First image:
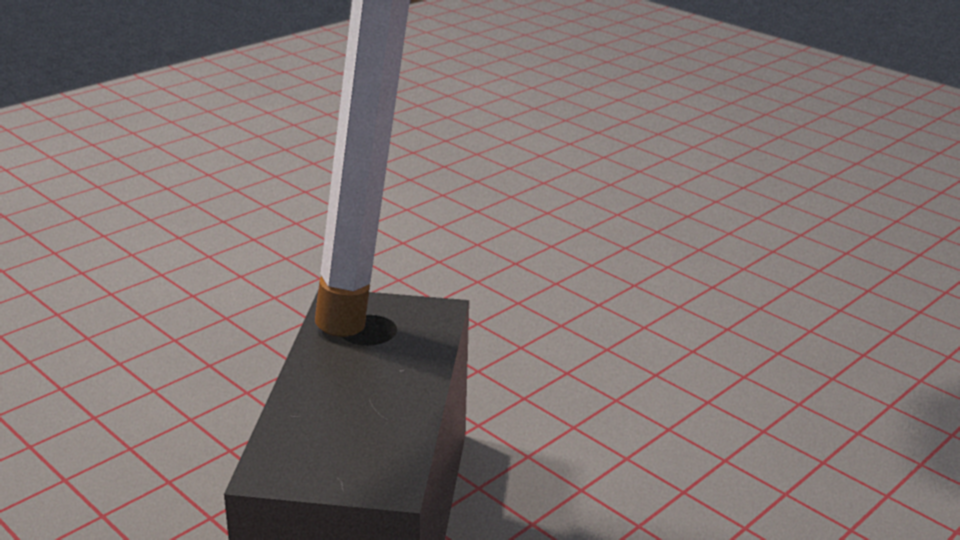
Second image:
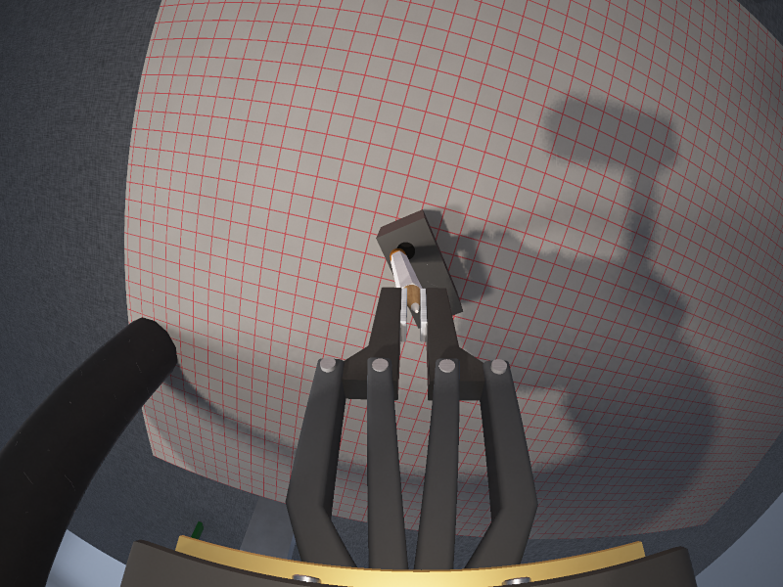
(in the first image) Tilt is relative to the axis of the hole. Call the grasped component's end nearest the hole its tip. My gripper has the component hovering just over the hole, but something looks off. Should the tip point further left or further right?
Further right.
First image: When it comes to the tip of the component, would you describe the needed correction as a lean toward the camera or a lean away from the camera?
Away
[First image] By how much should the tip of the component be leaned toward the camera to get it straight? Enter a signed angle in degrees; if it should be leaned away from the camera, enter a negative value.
-2°
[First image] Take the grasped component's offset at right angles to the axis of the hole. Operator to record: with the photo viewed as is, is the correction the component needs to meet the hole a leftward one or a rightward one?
Rightward
